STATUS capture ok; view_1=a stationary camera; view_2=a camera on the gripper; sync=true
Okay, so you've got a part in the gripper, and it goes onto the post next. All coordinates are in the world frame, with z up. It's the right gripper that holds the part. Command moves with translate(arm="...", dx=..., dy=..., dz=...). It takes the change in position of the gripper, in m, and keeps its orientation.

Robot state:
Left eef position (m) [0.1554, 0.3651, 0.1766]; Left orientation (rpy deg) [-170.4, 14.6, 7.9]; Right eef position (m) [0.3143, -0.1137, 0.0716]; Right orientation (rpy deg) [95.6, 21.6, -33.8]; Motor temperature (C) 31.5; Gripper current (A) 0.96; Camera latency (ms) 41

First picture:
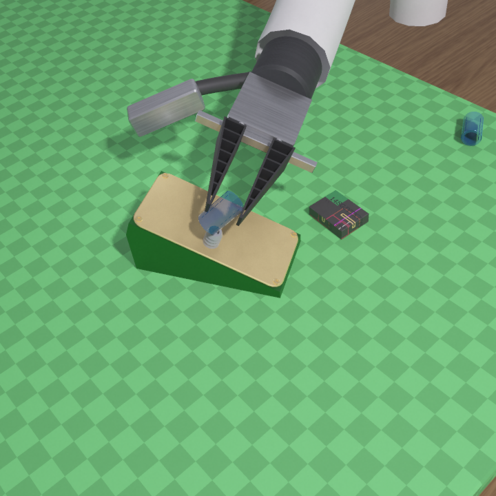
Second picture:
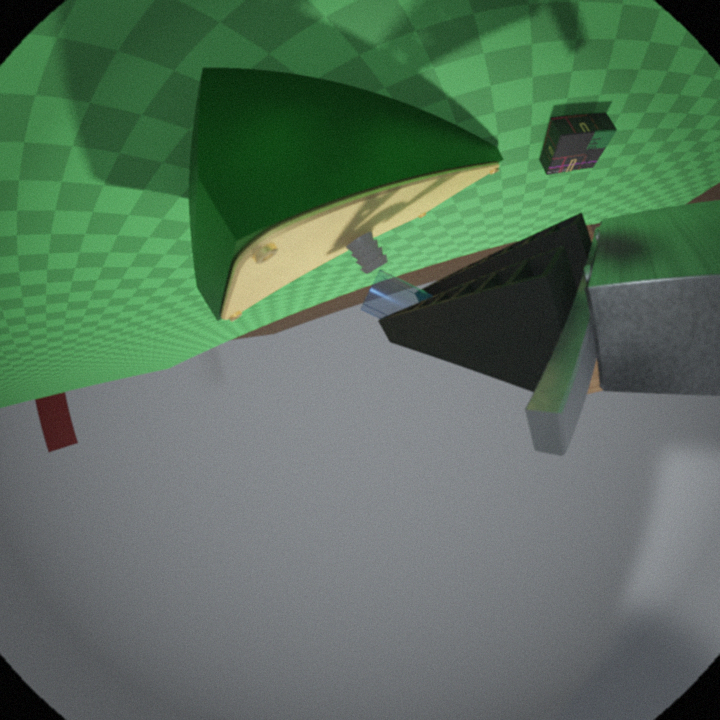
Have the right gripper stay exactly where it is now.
translate(arm="right", dx=0.0000, dy=0.0000, dz=0.0000)
